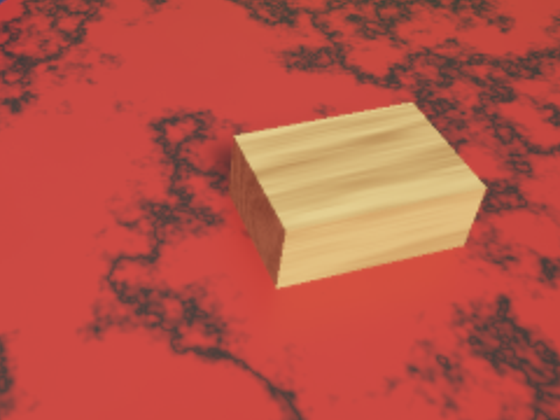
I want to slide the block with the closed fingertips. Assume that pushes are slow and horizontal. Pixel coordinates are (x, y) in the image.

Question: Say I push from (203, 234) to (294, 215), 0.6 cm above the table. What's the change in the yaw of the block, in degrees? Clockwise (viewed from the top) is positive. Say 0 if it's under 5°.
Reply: 0
